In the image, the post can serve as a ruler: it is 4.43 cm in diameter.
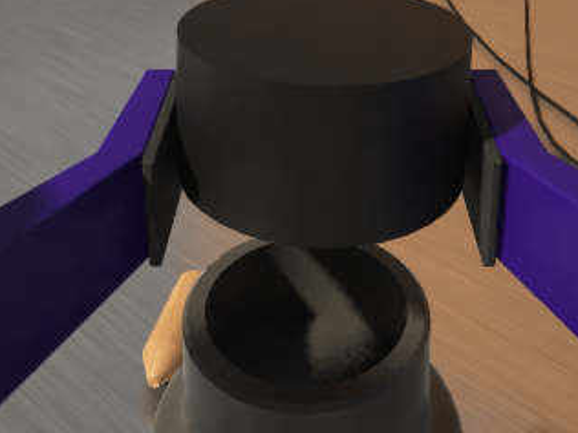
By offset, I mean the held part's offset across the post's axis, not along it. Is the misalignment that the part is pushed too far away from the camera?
No

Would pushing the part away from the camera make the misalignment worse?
No

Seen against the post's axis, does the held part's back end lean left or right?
right

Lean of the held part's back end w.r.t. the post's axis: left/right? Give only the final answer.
right

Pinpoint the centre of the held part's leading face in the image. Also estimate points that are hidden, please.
(320, 159)

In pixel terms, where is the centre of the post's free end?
(306, 302)

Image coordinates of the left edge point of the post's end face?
(188, 303)

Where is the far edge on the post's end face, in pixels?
(307, 228)

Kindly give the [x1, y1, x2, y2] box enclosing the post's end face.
[187, 228, 425, 403]

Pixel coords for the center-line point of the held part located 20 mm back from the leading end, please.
(323, 47)

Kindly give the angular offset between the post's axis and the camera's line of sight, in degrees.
51°

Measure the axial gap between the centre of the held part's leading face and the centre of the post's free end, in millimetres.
29.1 mm

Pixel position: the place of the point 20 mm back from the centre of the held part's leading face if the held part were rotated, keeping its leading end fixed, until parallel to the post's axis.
(320, 48)

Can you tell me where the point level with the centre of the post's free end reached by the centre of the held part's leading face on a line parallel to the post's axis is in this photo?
(320, 311)
